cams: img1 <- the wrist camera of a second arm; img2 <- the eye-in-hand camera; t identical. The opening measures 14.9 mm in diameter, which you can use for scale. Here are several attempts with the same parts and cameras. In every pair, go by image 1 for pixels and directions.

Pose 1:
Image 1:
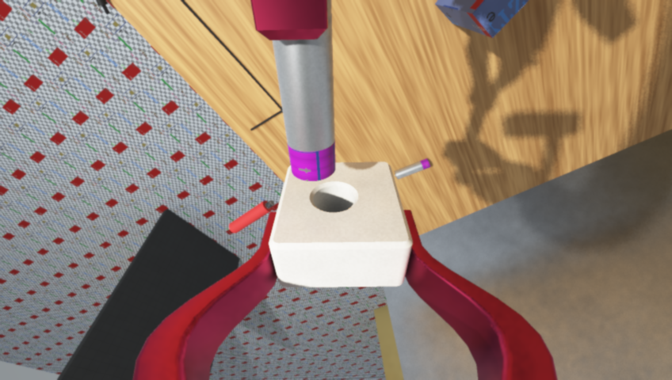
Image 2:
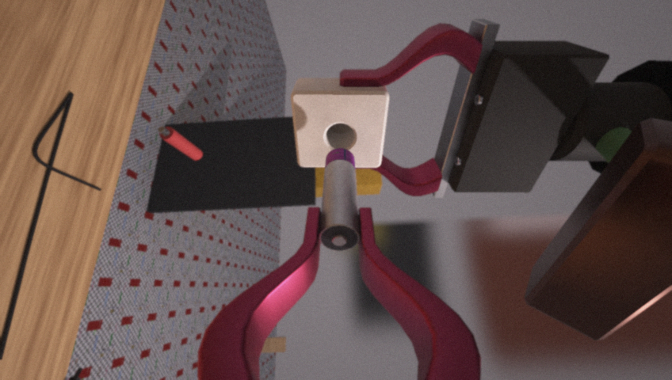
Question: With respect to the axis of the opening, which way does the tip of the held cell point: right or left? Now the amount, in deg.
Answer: 0 deg

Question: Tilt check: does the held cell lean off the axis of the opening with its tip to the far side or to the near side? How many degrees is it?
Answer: 0 deg

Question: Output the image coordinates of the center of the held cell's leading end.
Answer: (313,169)

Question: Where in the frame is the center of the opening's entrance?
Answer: (333,196)

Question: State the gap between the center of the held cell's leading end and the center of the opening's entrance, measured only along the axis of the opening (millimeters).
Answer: 11

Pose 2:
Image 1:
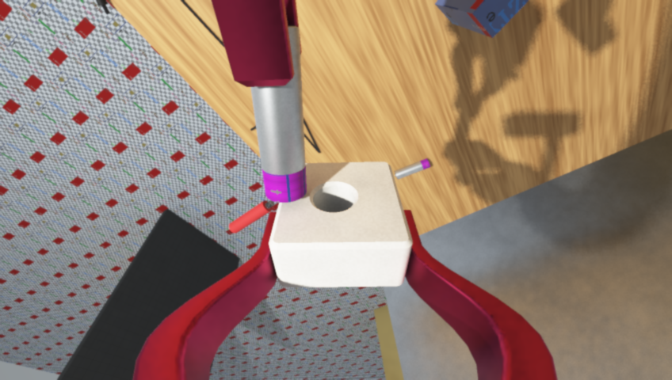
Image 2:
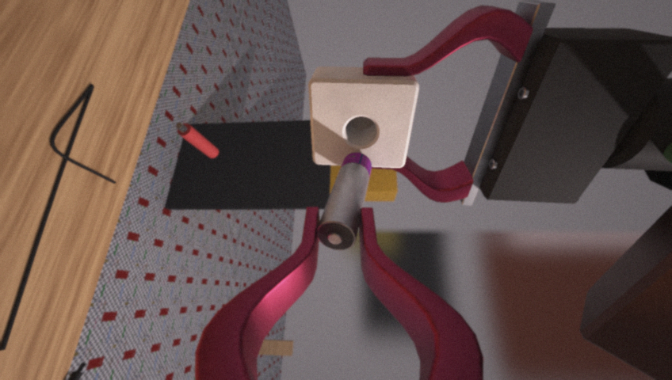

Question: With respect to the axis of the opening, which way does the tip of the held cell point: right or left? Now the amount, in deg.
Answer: 3 deg left

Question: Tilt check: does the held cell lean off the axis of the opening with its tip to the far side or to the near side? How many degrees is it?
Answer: 7 deg to the near side

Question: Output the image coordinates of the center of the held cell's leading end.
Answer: (286,192)

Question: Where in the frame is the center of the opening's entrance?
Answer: (333,196)

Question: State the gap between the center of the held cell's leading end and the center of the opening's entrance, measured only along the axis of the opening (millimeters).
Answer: 1

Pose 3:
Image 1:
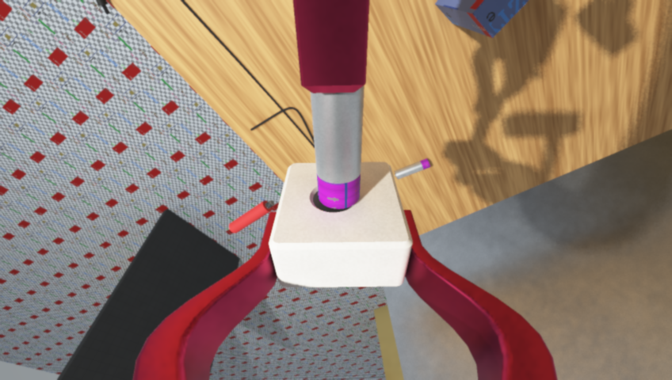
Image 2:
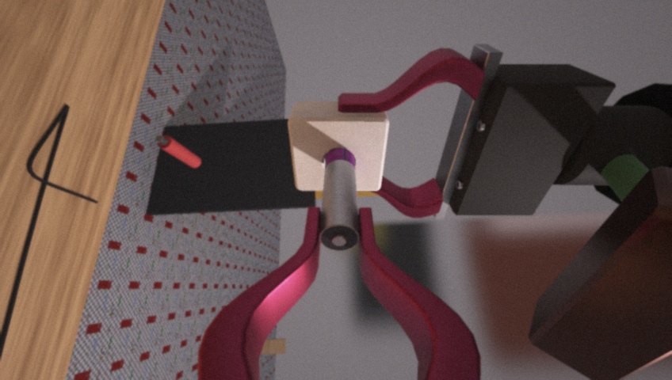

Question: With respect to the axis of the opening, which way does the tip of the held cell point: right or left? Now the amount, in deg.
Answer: 0 deg

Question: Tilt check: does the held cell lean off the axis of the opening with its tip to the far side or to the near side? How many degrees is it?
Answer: 0 deg

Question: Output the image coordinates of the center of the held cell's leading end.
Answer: (339,195)

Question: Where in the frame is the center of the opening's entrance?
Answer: (333,196)

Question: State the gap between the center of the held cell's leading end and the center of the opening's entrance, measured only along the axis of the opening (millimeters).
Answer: 1

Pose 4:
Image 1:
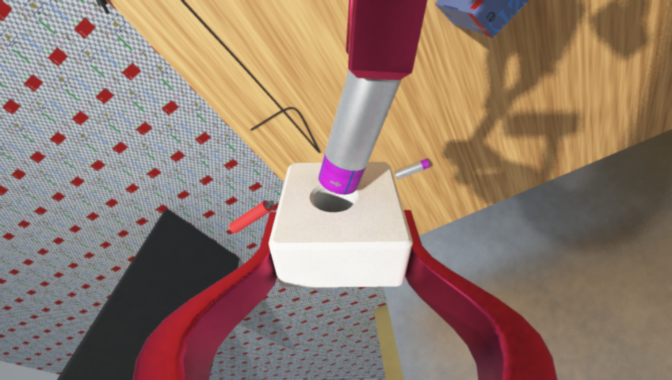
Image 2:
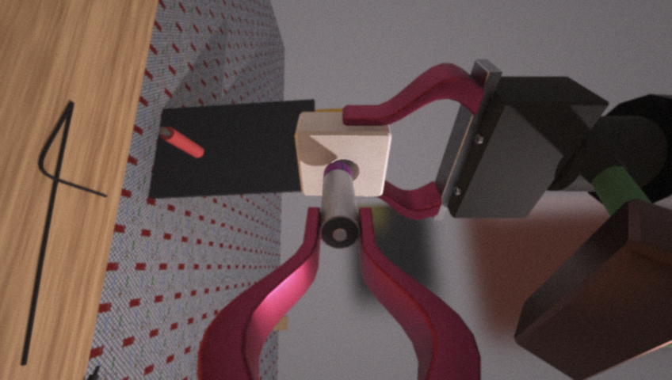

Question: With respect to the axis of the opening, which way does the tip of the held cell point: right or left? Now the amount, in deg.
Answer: 16 deg left

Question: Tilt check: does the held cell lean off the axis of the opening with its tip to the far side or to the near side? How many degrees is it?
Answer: 2 deg to the far side

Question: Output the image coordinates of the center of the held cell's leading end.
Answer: (337,181)

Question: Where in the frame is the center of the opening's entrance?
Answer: (333,196)

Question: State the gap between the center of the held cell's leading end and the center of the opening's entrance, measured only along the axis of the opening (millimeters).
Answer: 4

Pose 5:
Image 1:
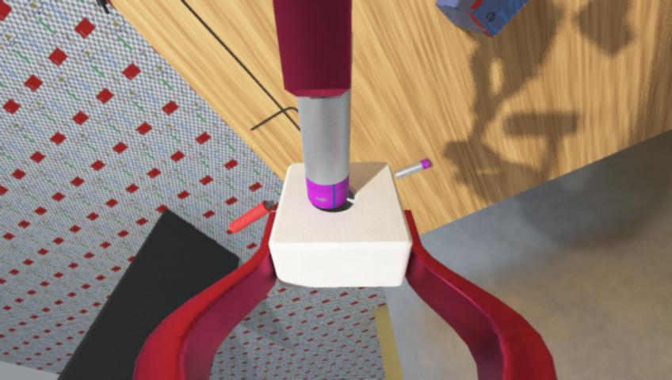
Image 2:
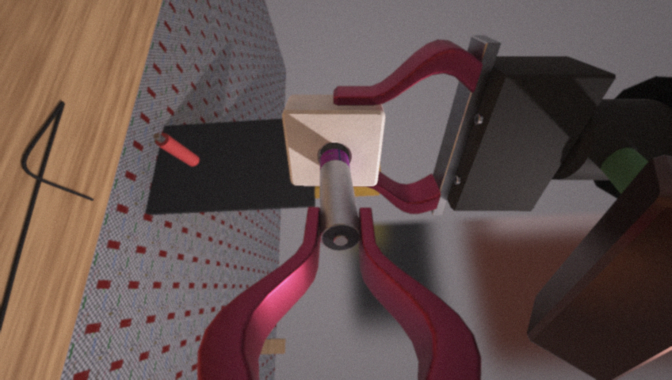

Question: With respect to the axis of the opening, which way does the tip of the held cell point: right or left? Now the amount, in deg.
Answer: 0 deg

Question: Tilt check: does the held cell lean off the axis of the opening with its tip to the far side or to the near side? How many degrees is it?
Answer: 4 deg to the far side

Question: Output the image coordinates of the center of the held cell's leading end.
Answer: (328,194)

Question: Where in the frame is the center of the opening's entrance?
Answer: (333,196)

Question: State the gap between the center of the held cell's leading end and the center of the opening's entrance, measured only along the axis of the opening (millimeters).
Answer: 1

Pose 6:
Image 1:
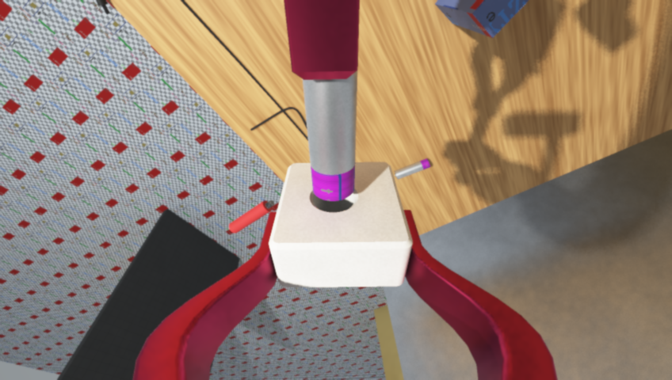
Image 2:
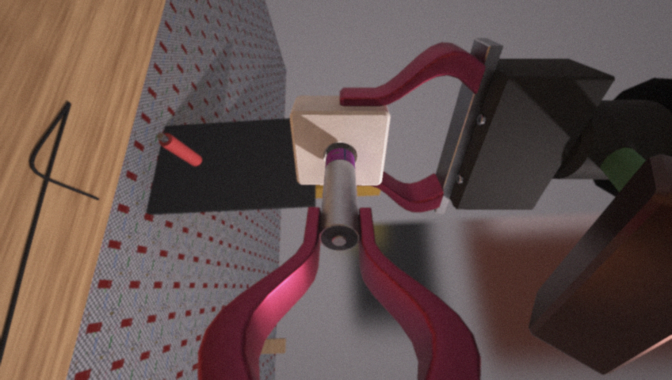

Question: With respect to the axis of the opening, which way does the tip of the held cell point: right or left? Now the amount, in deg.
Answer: 0 deg

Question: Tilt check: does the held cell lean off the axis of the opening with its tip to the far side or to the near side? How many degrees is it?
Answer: 0 deg

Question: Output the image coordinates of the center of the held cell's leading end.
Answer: (333,188)

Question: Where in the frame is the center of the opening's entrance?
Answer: (333,196)

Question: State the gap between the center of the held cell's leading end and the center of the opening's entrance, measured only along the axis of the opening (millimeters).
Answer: 3
